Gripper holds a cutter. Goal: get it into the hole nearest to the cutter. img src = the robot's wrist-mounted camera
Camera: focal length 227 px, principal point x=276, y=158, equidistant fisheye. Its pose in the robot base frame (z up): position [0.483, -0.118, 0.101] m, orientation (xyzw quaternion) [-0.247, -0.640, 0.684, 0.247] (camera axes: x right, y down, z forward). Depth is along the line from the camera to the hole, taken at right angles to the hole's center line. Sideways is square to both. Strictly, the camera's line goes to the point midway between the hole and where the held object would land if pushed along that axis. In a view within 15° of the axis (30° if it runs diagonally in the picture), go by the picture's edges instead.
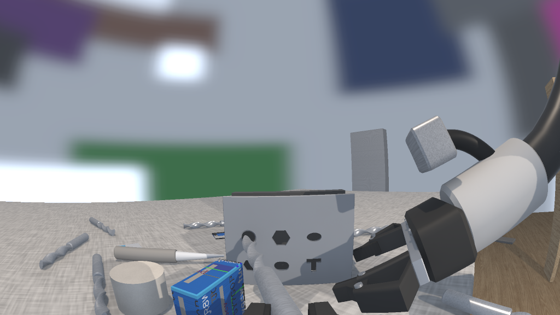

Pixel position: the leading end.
x=247, y=240
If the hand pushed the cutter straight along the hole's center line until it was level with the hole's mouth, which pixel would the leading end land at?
x=248, y=240
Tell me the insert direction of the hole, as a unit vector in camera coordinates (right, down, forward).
[0.05, 0.06, 1.00]
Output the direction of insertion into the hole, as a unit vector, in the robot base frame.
[-0.69, -0.72, 0.00]
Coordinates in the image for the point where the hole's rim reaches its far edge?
x=244, y=243
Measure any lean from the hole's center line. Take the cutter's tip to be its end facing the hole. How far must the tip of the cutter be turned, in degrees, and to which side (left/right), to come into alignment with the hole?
14 degrees, right
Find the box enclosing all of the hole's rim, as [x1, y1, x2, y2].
[241, 231, 254, 244]
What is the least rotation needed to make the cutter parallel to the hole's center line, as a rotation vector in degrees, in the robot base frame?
[0, 0, -17]
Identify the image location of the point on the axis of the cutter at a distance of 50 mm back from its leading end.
x=258, y=262
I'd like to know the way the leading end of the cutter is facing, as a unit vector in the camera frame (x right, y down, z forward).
[-0.25, 0.07, 0.97]
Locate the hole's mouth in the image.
x=248, y=237
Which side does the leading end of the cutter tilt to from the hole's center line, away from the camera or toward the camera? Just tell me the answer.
Away
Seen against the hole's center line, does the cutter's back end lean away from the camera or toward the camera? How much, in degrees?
Toward, 10°
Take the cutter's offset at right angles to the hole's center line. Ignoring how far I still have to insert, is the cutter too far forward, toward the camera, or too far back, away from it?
It's too far back.
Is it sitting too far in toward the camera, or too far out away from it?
Too far out away from it
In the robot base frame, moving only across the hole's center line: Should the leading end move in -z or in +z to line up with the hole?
+z
